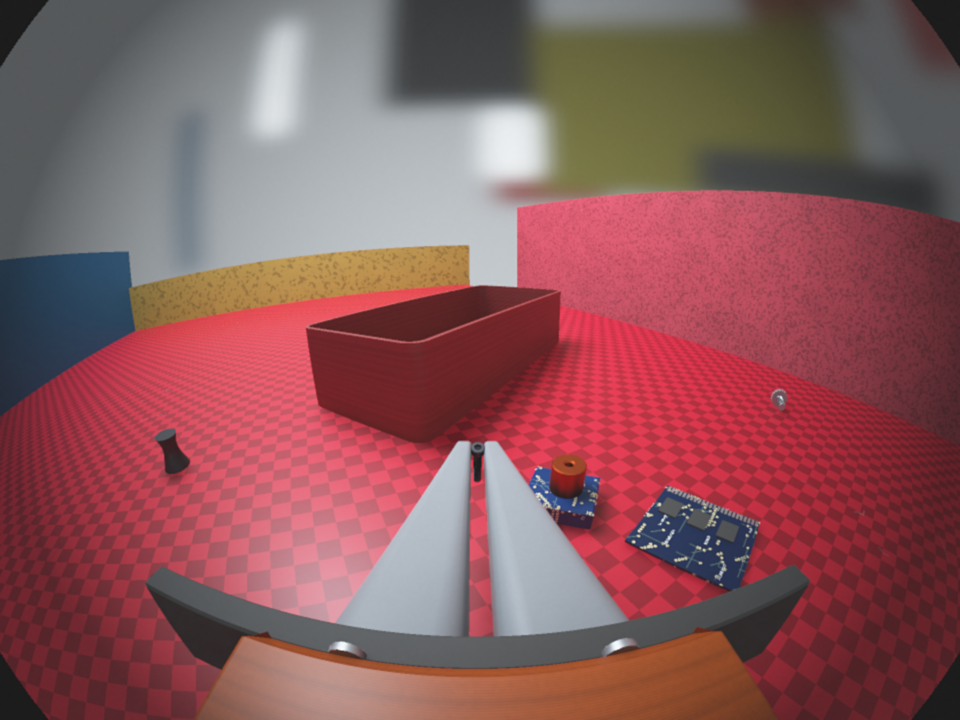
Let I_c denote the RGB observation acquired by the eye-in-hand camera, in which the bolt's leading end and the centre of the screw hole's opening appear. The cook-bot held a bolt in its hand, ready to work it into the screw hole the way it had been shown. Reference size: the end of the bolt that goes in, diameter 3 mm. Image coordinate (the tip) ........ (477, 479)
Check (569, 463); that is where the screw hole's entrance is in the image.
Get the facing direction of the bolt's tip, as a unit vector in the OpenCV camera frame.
[-0.02, 0.79, 0.61]
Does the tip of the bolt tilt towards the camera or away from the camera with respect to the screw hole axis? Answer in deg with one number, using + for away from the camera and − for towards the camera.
19
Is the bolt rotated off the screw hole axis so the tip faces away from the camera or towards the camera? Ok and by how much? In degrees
19 degrees away
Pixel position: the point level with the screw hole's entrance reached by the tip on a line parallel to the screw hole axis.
(477, 484)
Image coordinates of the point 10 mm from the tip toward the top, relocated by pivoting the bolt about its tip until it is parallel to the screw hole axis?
(476, 456)
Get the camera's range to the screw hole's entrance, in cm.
14.2 cm
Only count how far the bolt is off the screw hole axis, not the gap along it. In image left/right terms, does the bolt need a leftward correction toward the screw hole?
No
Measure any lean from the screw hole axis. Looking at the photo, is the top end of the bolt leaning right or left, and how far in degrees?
Right, 4°
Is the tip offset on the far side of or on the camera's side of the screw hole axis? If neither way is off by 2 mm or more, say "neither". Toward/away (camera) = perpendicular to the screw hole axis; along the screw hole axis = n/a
Camera's side
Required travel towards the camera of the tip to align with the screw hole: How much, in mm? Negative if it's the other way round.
-16.7
